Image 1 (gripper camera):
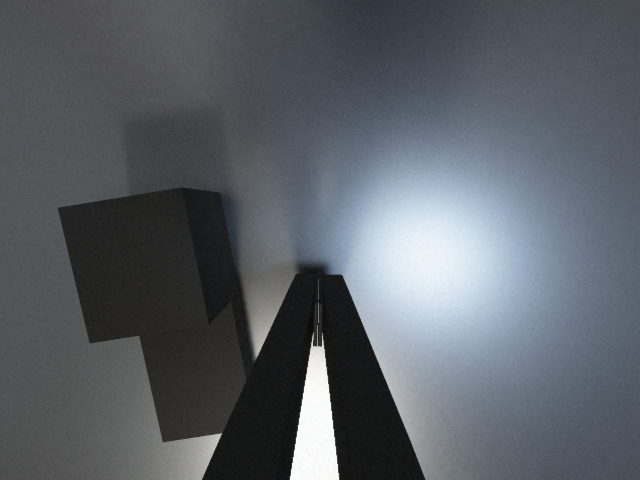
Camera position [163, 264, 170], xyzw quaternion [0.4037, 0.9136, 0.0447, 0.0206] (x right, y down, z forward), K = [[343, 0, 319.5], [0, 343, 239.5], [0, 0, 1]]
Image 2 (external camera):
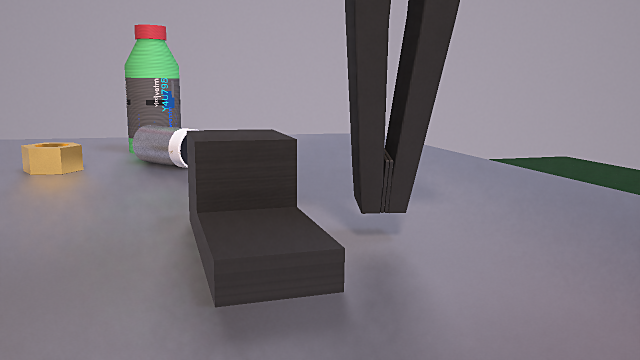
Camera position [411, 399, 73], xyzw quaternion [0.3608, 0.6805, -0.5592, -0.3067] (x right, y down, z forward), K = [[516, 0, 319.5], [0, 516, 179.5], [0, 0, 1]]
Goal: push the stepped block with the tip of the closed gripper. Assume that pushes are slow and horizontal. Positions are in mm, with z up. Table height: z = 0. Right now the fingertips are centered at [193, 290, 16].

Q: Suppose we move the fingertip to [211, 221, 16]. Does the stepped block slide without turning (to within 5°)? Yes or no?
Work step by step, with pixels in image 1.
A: The push goes from [318, 293] to [178, 221].
In image 1, it goes mostly left.
The center of mass is at [176, 292].
The push's line passes above the center of mass.
Pushing left, above the center of mass, turns it counterclockwise.
Answer: No
